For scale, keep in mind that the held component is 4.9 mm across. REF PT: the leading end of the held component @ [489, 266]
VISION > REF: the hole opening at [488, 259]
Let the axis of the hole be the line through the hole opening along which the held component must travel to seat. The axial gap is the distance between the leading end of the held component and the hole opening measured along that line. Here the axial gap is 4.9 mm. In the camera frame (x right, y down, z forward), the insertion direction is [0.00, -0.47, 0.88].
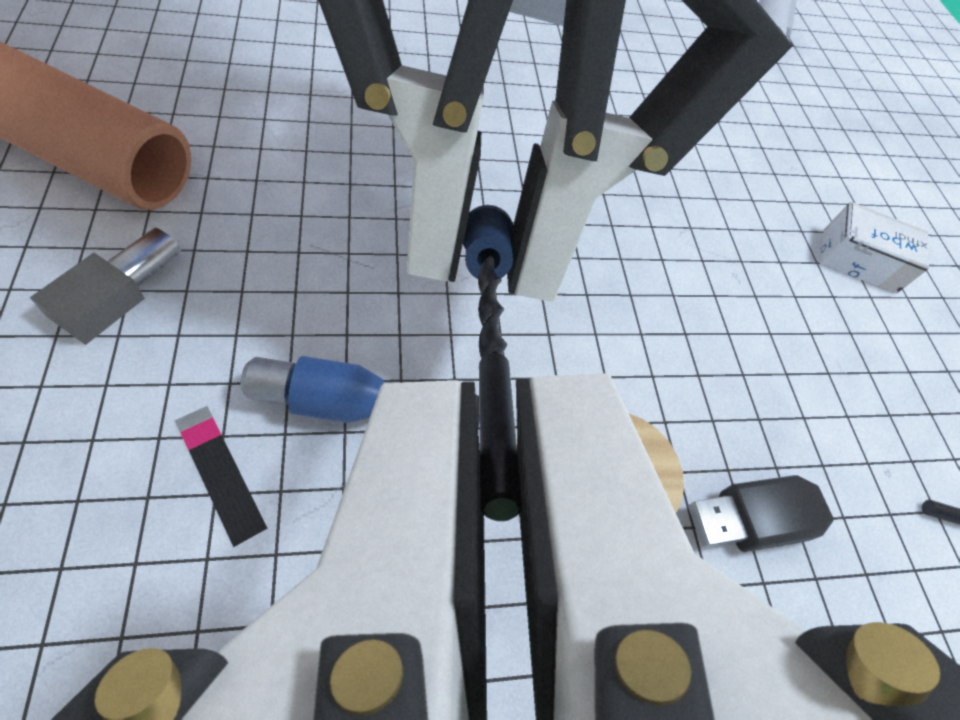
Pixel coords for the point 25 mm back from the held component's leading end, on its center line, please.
[492, 325]
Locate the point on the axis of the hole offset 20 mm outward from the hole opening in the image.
[490, 292]
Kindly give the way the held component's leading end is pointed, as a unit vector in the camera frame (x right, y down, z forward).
[-0.01, -0.55, 0.83]
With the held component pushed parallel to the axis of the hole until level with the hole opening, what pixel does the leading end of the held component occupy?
[488, 259]
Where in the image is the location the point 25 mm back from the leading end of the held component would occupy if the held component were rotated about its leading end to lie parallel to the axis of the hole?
[491, 313]
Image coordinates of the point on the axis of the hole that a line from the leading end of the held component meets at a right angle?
[489, 266]
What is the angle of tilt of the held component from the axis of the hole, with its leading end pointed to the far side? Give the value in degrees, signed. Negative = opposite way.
-6
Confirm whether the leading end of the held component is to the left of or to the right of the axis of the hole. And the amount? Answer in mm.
0.0 mm
